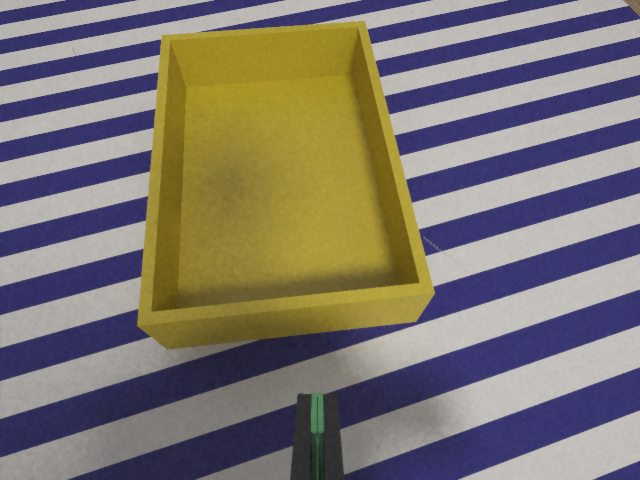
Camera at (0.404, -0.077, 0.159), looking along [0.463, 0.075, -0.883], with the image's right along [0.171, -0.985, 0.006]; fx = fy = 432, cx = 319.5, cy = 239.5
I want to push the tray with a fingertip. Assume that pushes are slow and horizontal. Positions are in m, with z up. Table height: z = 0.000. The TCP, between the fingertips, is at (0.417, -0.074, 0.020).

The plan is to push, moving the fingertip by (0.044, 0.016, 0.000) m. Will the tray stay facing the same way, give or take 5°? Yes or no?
Yes

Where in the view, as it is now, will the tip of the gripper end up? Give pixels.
(295, 276)

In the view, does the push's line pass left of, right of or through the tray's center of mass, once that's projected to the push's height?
Through it

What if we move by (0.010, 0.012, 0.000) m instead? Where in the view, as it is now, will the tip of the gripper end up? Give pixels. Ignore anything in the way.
(283, 379)
